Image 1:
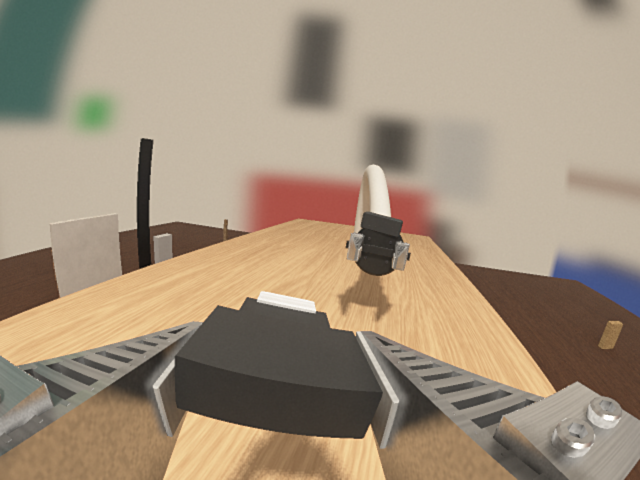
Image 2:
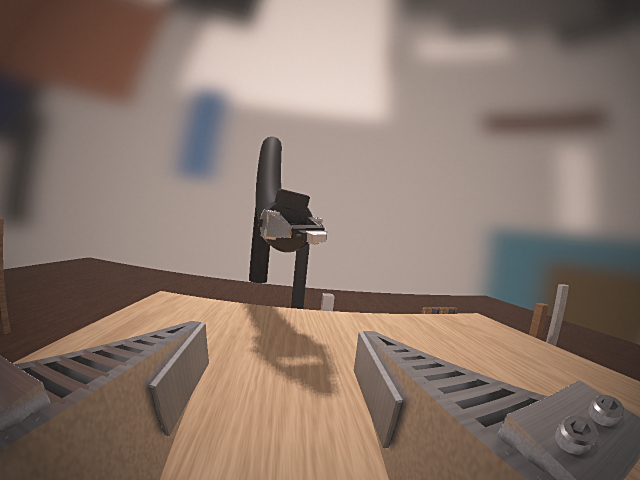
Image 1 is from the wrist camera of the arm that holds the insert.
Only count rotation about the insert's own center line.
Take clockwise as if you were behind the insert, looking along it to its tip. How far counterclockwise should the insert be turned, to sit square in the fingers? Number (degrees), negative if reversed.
9

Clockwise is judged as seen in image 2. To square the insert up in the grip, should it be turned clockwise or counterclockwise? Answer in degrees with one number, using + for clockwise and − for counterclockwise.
9

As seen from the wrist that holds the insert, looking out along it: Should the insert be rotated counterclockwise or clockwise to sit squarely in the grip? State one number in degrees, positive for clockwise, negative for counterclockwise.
-9

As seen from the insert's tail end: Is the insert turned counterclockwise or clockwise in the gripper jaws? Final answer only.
Clockwise
